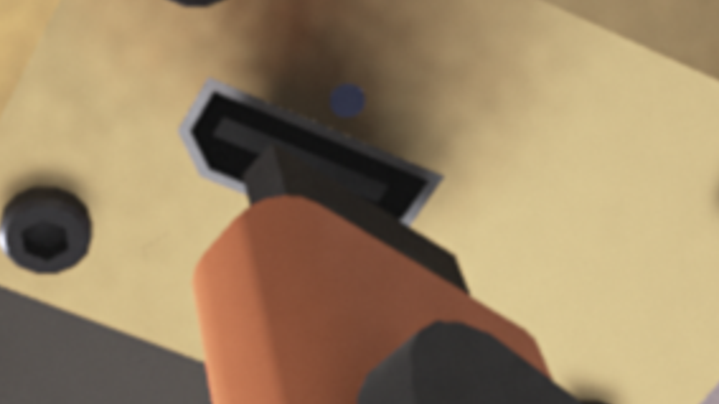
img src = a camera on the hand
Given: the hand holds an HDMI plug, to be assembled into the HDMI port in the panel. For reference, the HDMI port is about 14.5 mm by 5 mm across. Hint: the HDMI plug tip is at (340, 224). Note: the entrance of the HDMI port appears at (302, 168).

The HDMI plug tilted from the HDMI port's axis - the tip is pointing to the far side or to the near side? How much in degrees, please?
0.3° to the far side
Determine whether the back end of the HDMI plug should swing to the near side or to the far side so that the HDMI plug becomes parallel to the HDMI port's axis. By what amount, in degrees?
0.3° to the far side
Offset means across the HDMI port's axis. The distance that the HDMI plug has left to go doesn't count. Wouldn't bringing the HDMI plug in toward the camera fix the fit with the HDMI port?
Yes
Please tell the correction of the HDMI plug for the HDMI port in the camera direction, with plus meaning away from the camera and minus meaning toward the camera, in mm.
-1.8 mm
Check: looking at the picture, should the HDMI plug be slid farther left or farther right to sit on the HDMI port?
Farther left
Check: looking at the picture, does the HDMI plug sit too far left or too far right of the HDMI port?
Too far right
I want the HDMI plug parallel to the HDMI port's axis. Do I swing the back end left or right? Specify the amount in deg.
4.5° left
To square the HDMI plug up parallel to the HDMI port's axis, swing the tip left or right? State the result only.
Right
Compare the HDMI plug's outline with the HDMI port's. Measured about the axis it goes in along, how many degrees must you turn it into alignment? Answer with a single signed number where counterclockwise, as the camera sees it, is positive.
+10.7 degrees
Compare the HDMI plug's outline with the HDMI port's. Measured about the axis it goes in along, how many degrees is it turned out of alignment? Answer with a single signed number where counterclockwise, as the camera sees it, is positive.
-10.7 degrees
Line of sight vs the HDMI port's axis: 33.5°
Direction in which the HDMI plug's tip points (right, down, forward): [-0.06, -0.58, 0.81]
